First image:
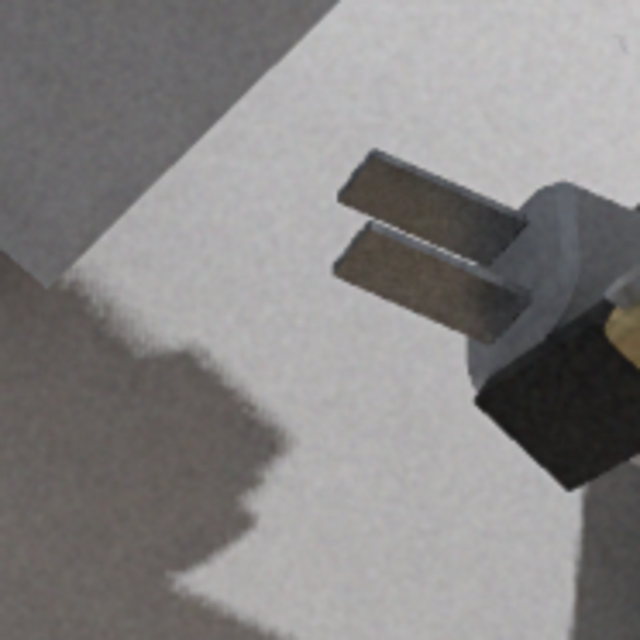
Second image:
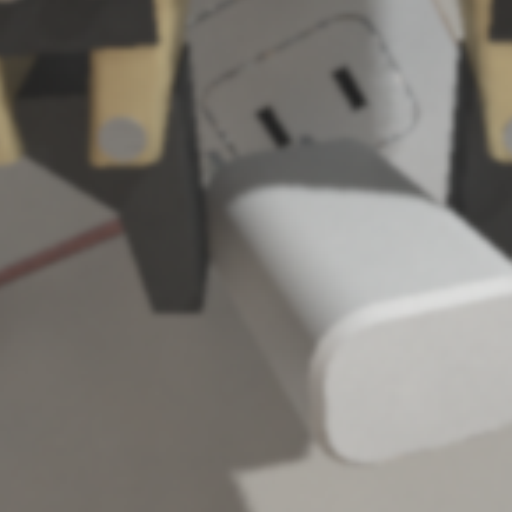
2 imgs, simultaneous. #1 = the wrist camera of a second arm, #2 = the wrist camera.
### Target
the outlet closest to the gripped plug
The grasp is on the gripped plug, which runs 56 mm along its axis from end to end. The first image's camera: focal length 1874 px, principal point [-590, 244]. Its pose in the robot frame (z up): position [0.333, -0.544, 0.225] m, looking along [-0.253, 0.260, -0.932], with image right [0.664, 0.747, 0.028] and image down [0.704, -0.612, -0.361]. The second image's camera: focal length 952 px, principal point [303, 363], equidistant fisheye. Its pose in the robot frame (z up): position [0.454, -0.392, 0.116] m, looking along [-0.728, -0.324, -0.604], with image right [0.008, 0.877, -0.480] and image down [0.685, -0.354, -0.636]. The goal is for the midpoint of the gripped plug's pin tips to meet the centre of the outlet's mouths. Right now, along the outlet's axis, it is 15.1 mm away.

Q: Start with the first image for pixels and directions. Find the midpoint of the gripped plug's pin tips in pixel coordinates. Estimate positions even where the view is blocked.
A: [350, 209]
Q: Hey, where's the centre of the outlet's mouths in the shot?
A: [250, 74]
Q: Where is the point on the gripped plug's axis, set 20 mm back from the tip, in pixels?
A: [555, 299]
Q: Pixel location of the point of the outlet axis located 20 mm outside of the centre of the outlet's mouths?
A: [417, 204]
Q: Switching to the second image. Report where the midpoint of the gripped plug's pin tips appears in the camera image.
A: [258, 164]
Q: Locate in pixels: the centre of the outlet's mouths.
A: [311, 108]
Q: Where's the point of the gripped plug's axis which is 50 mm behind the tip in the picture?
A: [414, 347]
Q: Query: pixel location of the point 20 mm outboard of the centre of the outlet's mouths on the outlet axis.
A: [323, 175]
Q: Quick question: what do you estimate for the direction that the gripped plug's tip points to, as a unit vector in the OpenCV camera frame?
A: [-0.32, -0.50, 0.80]
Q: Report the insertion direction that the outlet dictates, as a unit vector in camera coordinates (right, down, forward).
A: [-0.07, -0.66, 0.75]
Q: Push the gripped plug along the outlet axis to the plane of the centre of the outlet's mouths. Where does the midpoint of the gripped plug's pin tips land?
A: [255, 114]
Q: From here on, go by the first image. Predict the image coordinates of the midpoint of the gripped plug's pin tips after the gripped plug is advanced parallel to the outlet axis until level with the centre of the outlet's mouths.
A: [221, 107]
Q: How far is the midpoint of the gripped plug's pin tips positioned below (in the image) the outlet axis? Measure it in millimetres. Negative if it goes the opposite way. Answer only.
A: 4.2
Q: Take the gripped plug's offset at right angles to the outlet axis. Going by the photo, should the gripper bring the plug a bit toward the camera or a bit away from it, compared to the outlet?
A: A bit away from the camera, 7.1 mm.
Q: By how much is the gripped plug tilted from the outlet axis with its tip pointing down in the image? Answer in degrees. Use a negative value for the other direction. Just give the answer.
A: 14
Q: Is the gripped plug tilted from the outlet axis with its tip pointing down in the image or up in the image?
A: down
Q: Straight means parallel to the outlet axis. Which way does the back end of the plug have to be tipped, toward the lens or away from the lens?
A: Toward the lens
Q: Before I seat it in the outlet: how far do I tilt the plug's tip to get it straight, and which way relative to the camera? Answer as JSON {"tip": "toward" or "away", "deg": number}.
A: {"tip": "away", "deg": 10}
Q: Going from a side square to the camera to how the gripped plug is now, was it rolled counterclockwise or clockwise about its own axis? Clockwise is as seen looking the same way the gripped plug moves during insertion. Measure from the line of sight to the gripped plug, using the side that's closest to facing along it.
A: counterclockwise
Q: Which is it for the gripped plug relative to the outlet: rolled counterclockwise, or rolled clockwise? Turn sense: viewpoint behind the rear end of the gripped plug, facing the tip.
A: clockwise
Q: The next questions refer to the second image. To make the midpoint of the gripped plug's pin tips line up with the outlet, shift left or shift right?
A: right
